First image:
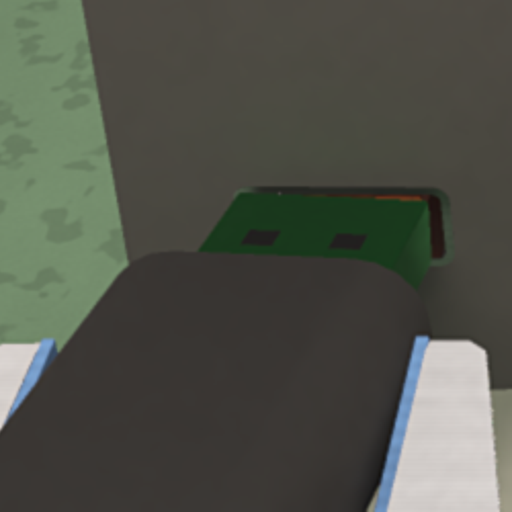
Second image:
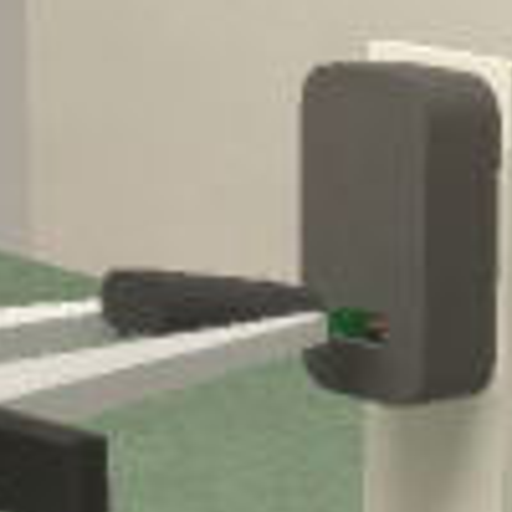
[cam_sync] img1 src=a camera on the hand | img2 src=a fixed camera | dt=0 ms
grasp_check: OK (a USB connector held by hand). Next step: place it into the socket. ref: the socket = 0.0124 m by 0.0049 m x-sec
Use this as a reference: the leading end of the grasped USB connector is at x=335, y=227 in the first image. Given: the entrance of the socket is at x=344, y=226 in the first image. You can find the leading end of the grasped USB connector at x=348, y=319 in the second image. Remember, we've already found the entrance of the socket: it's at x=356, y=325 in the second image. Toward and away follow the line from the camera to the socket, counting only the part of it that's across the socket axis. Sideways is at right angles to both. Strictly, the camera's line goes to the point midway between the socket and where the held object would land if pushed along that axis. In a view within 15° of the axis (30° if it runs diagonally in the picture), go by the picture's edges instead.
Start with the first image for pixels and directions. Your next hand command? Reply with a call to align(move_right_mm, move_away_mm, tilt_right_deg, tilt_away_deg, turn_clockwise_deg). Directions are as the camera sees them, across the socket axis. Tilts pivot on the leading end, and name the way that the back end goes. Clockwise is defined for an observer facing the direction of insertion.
align(0.5, 1.1, 7, 7, 0)
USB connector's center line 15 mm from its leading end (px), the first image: x=255, y=357
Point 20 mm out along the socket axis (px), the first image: x=266, y=449
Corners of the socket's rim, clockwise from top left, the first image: x=241, y=193, x=440, y=194, x=447, y=258, x=250, y=257
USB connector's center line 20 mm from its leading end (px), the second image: x=254, y=312
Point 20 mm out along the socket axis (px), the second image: x=267, y=337
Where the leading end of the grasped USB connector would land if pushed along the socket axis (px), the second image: x=356, y=318
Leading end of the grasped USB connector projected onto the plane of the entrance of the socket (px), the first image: x=341, y=210
